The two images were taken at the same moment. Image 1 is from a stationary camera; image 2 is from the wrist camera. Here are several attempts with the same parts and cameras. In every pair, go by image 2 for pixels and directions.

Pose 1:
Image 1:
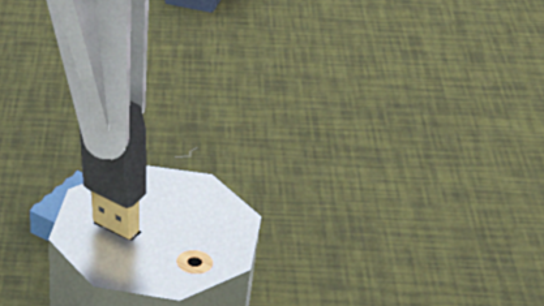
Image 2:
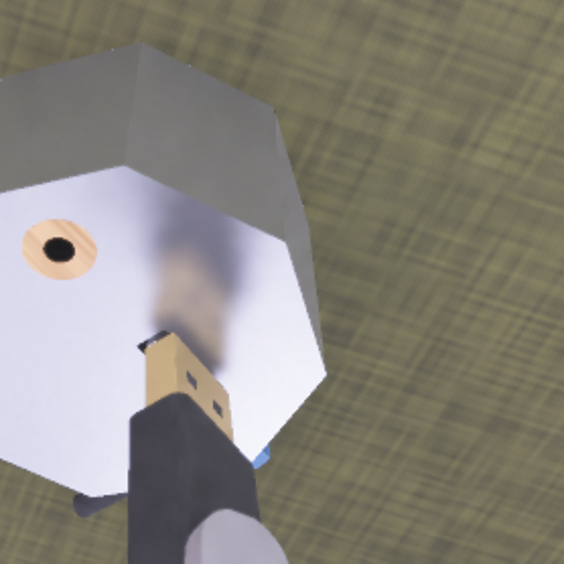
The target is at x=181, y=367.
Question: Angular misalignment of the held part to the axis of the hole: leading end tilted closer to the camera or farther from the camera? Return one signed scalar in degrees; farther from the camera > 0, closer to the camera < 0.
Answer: +3
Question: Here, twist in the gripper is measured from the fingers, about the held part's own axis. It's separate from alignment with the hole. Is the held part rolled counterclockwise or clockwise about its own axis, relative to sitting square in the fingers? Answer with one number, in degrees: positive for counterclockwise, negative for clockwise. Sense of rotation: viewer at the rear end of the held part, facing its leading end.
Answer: -22
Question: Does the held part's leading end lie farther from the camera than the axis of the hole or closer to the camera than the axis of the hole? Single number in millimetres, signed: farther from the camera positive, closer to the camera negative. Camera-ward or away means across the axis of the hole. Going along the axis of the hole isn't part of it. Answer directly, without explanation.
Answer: -1.4
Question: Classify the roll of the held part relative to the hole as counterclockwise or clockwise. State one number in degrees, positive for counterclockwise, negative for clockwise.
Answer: -3
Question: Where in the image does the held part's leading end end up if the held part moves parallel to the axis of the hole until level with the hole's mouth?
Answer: x=187, y=359

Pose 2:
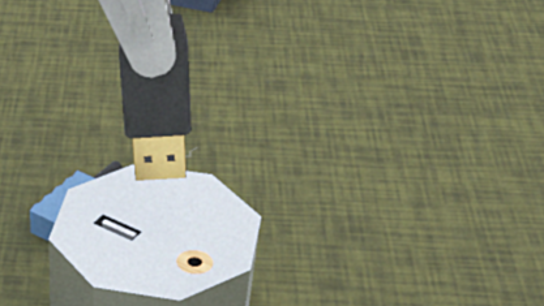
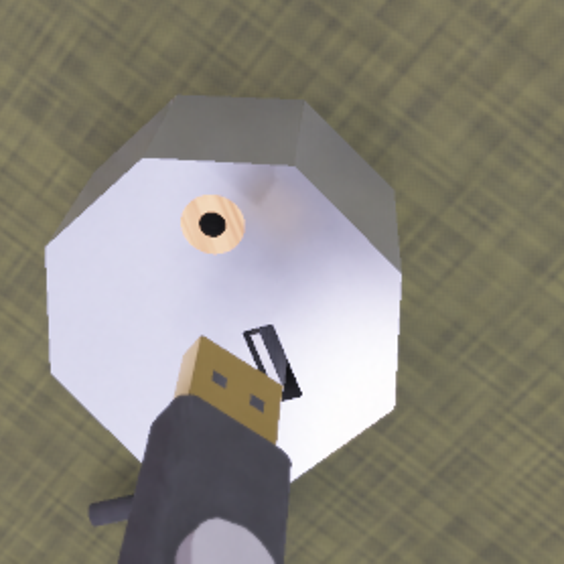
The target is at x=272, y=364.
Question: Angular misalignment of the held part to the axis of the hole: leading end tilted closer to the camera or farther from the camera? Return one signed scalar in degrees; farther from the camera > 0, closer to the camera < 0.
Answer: -10
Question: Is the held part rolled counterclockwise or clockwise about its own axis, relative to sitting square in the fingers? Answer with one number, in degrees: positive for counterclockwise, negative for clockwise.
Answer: 0
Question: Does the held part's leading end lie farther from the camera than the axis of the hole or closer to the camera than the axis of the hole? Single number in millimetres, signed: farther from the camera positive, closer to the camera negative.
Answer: -11.8
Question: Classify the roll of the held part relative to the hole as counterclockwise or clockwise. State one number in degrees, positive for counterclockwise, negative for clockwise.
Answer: +33
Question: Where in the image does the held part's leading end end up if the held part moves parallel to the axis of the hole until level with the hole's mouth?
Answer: x=250, y=284

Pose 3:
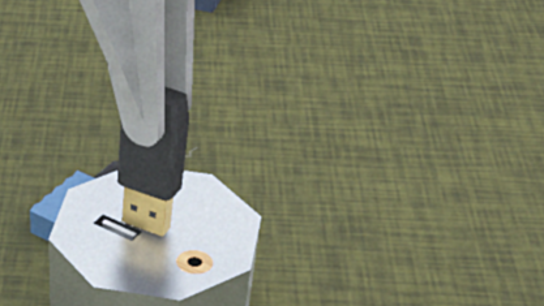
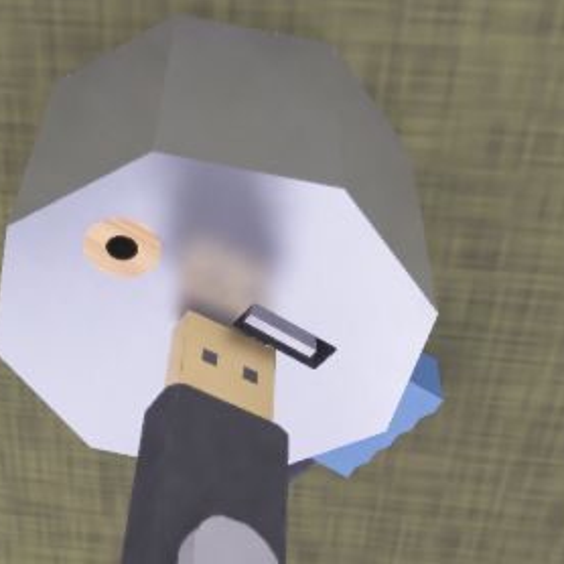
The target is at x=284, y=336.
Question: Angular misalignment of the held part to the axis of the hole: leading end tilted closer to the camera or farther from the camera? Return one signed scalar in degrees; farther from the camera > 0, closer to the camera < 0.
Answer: -3
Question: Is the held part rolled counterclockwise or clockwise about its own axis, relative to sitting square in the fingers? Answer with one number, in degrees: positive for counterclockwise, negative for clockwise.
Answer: +5
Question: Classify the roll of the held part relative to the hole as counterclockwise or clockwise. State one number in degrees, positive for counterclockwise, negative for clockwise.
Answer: +5
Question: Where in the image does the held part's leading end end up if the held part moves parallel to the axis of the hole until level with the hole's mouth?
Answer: x=224, y=332

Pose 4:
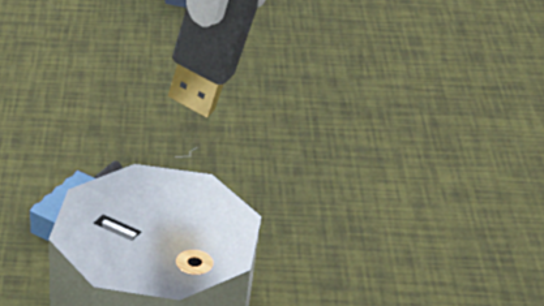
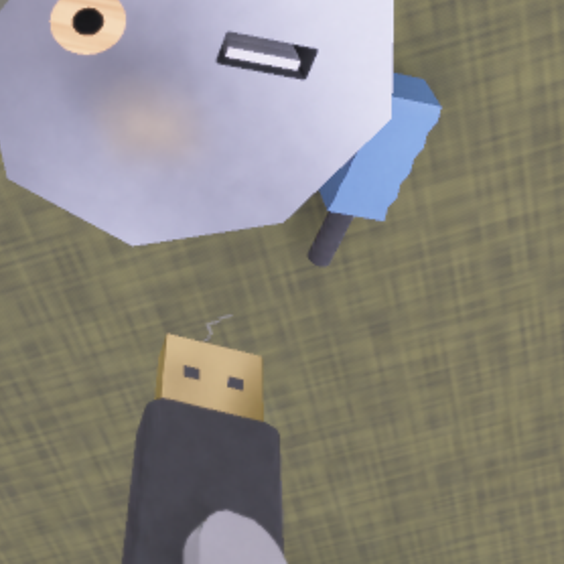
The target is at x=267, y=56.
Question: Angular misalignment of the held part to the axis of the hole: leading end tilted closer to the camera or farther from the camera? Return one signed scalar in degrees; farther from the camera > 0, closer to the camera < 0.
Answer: +6
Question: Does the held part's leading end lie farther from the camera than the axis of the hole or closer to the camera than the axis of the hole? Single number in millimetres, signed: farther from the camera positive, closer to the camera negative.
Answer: +25.9
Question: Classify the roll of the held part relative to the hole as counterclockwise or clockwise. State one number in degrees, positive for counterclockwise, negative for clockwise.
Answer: +3
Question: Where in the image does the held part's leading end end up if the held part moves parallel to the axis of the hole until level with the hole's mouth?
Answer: x=184, y=243
